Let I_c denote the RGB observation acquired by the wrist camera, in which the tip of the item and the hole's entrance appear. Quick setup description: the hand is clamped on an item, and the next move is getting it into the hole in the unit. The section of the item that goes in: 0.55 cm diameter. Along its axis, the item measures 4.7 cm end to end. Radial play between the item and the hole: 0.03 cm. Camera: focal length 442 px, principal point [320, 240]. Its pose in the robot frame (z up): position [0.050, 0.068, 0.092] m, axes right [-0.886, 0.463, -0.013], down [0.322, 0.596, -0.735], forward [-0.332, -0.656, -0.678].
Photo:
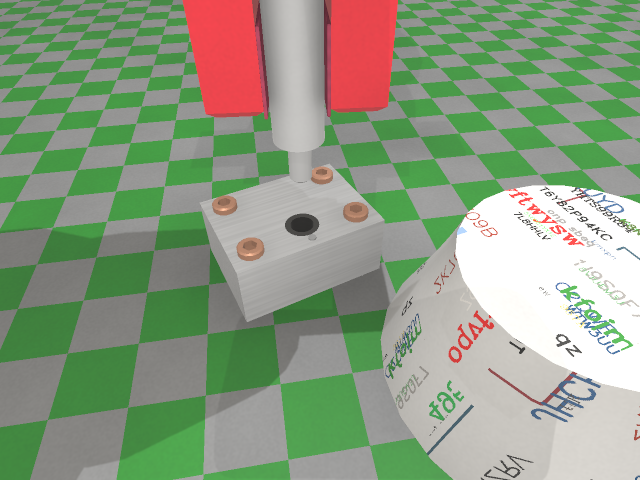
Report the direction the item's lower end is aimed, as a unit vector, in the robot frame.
[0.00, 0.00, -1.00]

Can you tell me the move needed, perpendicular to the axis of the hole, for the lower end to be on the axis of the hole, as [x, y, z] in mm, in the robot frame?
[1.9, 3.5, 0.0]

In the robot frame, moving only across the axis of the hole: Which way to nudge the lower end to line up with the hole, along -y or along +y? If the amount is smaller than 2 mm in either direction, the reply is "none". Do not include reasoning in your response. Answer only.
+y

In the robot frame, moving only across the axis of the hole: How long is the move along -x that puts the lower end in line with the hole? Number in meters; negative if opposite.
-0.002

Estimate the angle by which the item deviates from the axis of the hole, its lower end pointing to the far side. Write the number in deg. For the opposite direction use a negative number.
0

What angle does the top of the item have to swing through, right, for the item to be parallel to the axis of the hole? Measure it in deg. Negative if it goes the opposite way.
0

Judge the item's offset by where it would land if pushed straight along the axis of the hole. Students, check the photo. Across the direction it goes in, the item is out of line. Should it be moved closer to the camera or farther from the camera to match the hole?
Closer
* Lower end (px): [300, 178]
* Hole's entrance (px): [302, 224]
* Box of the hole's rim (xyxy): [290, 217, 313, 232]
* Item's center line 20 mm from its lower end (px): [296, 101]
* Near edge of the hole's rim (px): [302, 232]
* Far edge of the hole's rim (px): [301, 217]
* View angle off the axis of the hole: 49°
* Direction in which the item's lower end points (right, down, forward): [0.01, 0.74, 0.68]
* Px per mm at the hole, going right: 3.9
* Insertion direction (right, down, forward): [0.01, 0.74, 0.68]
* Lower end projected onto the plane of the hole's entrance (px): [302, 214]
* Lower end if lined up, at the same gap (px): [300, 187]
